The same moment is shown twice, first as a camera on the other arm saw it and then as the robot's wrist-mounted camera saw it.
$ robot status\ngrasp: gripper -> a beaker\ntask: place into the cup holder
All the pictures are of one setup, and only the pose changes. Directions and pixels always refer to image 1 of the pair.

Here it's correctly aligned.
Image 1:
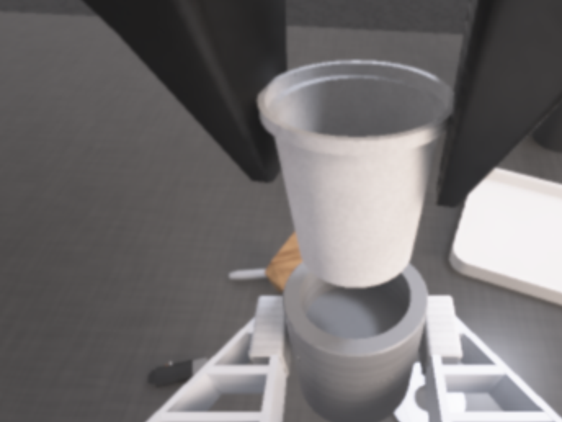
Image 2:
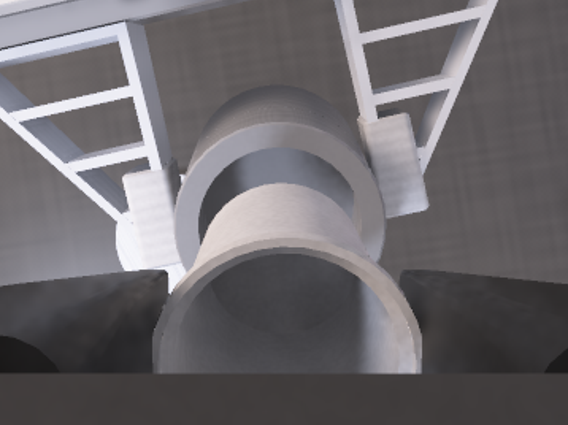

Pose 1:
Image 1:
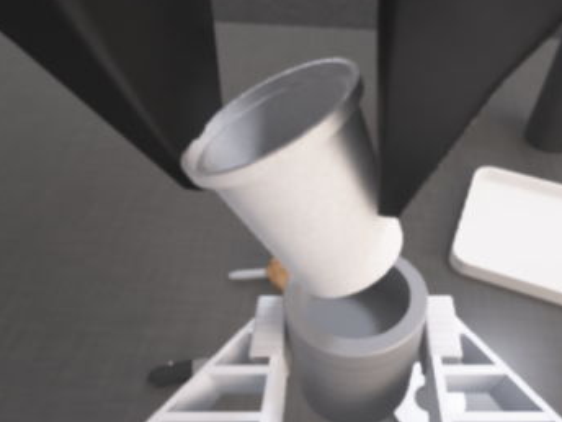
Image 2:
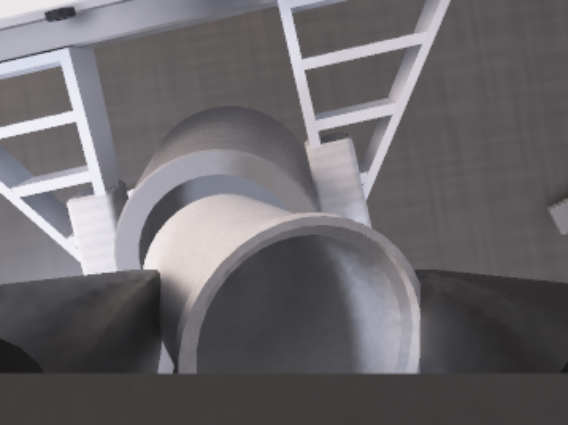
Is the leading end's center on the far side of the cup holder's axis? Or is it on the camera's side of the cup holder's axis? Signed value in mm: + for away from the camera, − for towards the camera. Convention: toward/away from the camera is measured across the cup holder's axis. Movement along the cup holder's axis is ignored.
-2.5
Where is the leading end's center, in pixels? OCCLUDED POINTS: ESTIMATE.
[346, 250]
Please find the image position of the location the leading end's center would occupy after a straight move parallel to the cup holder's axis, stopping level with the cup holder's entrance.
[347, 299]
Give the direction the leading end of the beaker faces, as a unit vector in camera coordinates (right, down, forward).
[0.37, 0.62, 0.69]

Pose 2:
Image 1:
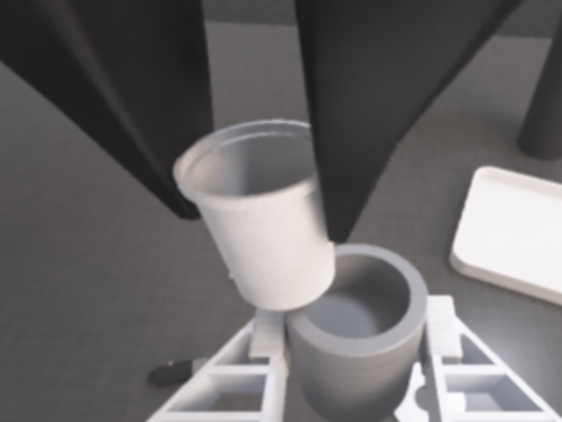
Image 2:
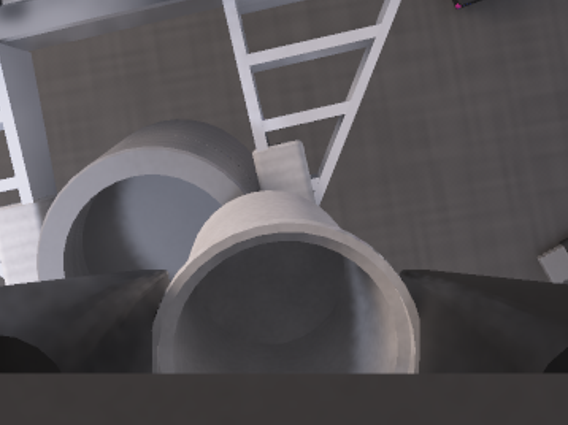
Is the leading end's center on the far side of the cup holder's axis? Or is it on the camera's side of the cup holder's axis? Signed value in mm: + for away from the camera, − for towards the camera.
6.2
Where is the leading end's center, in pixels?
[286, 272]
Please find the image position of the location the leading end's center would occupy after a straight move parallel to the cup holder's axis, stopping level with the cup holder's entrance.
[287, 279]
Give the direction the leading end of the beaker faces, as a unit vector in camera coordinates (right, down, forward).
[0.05, 0.70, 0.71]

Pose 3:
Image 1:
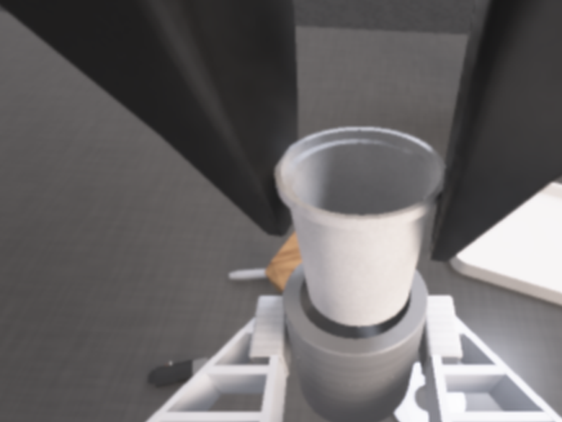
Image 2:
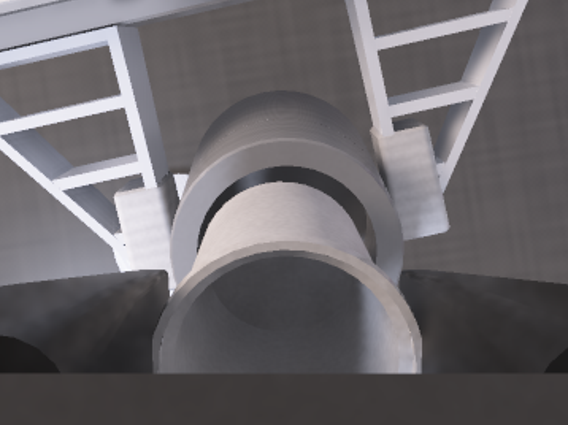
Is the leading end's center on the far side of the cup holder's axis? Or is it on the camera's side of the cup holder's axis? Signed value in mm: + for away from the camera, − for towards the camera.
-0.3
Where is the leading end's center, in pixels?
[358, 284]
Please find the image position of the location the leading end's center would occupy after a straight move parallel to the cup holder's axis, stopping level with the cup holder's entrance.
[358, 292]
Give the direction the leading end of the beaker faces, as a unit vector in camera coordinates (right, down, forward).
[0.00, 0.69, 0.73]
